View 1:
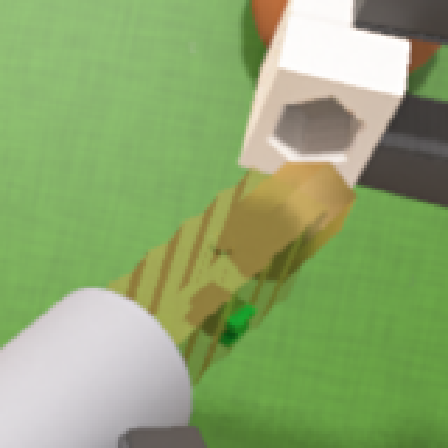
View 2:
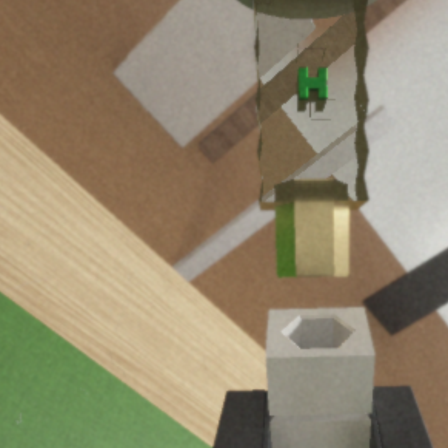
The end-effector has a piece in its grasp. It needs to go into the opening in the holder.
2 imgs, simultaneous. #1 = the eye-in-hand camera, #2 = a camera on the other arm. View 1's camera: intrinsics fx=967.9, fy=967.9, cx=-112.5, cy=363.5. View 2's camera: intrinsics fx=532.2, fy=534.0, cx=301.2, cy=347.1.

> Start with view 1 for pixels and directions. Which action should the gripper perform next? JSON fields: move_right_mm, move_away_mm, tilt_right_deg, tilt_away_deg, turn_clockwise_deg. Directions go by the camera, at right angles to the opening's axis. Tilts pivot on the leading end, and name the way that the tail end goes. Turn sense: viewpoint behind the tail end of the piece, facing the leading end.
{"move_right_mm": -1.4, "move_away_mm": -1.1, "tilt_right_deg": 25, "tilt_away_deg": 6, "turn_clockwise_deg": 3}

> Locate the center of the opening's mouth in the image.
(315, 132)

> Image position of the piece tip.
(316, 193)

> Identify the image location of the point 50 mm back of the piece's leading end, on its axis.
(51, 429)

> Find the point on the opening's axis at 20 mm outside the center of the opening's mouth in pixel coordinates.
(295, 240)

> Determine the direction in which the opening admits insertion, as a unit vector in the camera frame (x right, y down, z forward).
[0.36, -0.76, 0.54]

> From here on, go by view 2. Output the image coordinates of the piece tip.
(312, 277)

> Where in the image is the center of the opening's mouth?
(318, 330)

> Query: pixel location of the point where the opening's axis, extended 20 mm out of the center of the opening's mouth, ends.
(317, 207)

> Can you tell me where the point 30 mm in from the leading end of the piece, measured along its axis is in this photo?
(309, 59)

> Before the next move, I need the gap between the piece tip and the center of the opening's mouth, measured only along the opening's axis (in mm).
10.2 mm

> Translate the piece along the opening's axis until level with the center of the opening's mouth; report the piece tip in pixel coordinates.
(313, 336)

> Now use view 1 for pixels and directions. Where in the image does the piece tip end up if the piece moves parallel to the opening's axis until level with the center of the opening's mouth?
(325, 140)

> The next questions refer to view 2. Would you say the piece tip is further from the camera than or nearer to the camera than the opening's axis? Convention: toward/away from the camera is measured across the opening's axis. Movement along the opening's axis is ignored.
nearer

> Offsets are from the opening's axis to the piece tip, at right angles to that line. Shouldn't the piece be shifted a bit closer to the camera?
No
